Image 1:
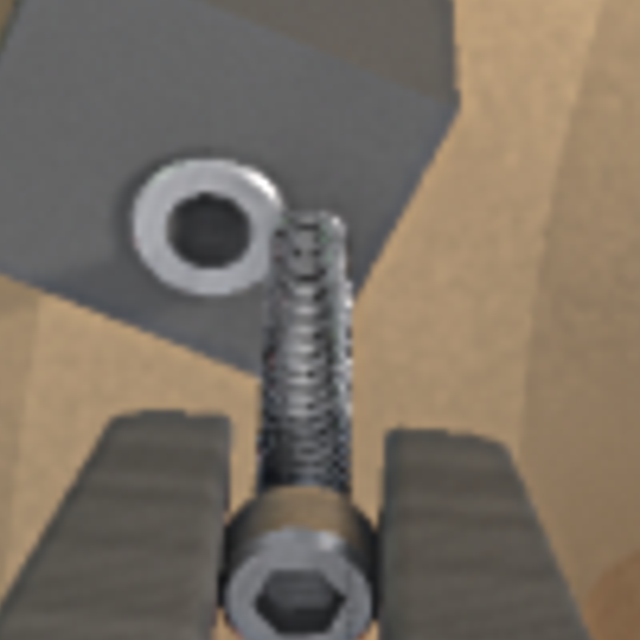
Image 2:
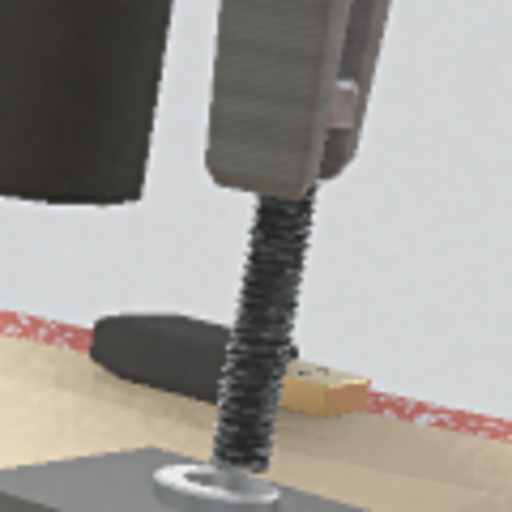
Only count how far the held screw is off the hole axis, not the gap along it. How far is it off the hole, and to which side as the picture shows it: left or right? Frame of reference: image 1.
7.3 mm to the right
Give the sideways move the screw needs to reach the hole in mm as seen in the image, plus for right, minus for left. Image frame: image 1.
-7.3 mm
